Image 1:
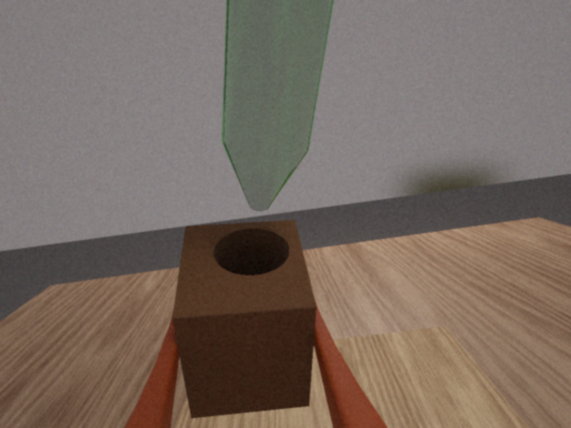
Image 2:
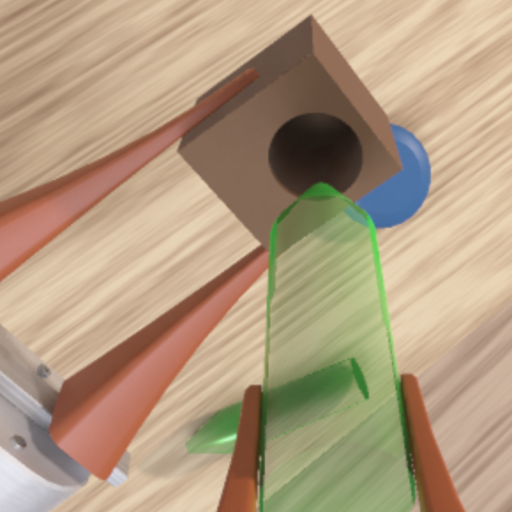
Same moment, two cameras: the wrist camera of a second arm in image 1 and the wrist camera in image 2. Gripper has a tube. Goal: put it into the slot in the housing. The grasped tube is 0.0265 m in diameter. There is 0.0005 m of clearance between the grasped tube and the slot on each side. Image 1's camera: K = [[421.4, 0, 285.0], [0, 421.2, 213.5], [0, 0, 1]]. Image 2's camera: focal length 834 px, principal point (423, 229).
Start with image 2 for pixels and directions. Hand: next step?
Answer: Swing the tube's rear end 7° nearer to the camera, pivoting on its tip. Shift the tube 0.9 mm to the left and 3.1 mm nearer to the camera. Then slide it straight in.
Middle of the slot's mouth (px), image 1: (251, 250)
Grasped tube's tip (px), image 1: (259, 205)
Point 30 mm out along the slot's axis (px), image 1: (249, 176)
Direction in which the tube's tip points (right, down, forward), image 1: [-0.12, 0.80, 0.59]
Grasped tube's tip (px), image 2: (320, 193)
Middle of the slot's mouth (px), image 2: (316, 157)
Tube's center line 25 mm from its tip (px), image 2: (323, 244)
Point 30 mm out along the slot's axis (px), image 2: (317, 198)
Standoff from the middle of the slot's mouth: 19.5 mm
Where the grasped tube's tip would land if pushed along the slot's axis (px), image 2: (319, 167)
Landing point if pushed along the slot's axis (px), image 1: (260, 251)
